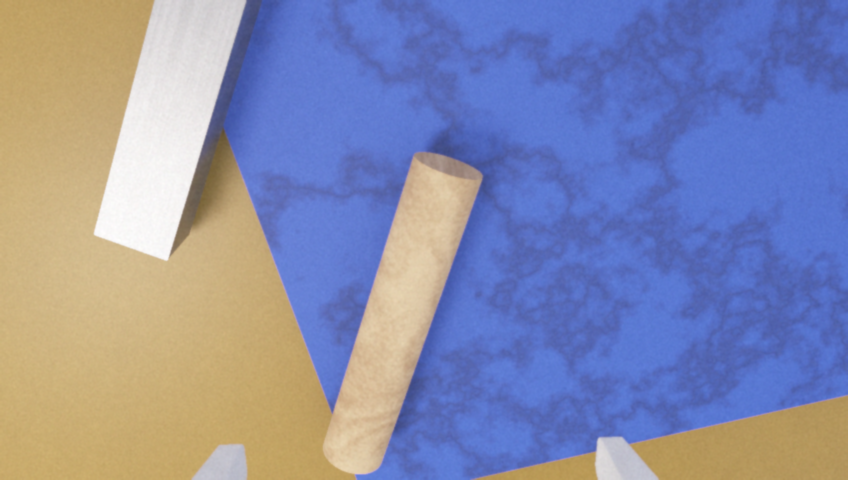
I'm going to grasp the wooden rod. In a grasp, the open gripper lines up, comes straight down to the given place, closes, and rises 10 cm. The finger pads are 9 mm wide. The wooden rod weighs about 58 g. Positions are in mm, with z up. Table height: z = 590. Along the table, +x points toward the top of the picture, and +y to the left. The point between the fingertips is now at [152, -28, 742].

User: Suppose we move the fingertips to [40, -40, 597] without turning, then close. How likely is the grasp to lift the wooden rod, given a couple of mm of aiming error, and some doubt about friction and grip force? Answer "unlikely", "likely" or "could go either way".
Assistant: unlikely

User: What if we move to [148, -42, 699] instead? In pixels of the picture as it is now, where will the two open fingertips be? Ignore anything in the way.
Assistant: [326, 371] and [604, 366]

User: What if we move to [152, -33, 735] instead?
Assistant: [270, 439] and [607, 432]

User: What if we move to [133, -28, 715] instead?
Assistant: [274, 450] and [566, 444]

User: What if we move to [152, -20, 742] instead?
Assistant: [209, 458] and [560, 451]

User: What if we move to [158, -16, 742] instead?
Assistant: [188, 438] and [545, 431]

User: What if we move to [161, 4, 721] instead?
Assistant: [131, 377] and [451, 371]

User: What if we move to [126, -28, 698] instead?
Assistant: [286, 433] and [552, 428]
